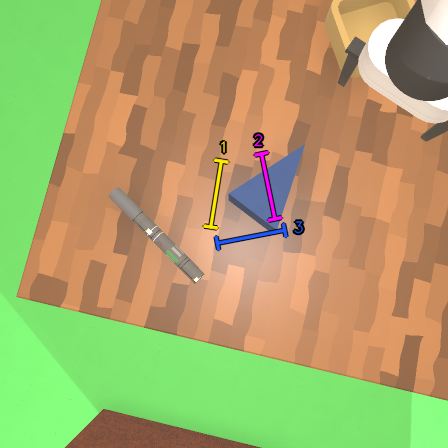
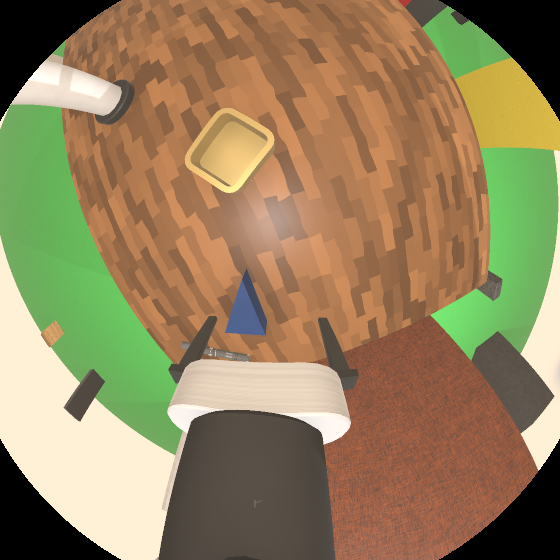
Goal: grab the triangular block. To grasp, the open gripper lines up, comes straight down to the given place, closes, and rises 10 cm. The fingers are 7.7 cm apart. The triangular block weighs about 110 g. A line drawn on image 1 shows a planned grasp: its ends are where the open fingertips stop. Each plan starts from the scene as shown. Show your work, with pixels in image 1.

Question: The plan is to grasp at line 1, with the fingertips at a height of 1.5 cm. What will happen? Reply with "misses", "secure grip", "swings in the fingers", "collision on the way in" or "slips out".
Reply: Open fingertips: (210, 226) and (221, 161)
Way in: clear.
Between the pads: nothing. They close 1.2 cm to the side of it.
Answer: misses

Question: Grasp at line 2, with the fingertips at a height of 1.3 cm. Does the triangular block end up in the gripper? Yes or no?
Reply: Open fingertips: (261, 153) and (274, 218)
Way in: a finger hits the triangular block at (275, 216).
Answer: No
